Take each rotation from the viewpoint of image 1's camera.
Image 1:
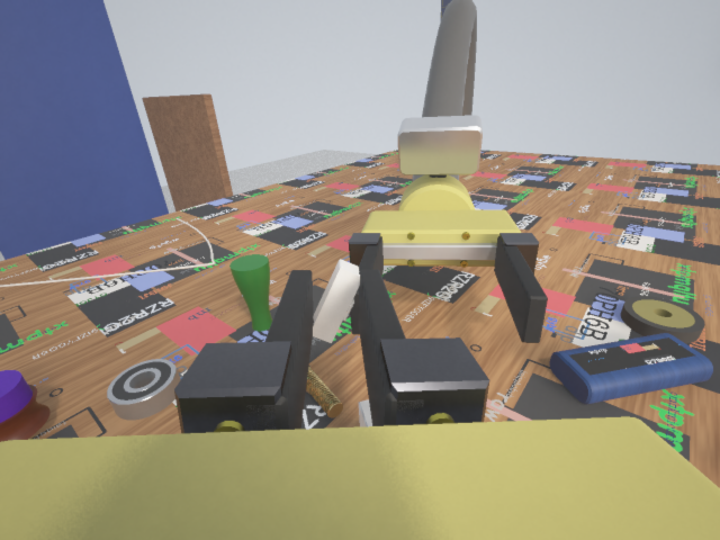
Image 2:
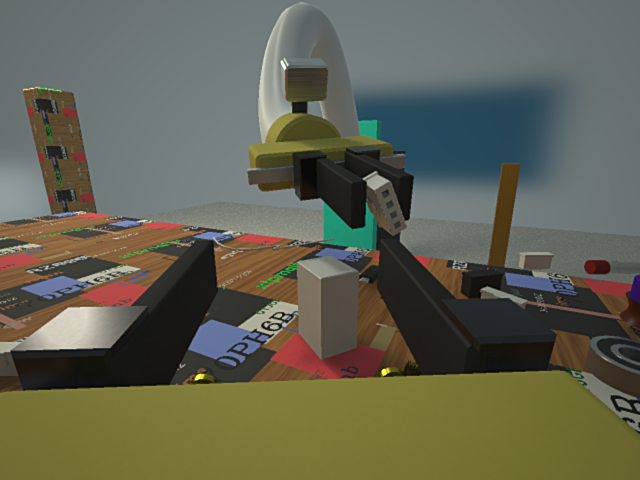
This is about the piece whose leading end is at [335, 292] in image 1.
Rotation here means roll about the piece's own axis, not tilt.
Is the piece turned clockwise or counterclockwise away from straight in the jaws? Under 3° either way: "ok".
Clockwise
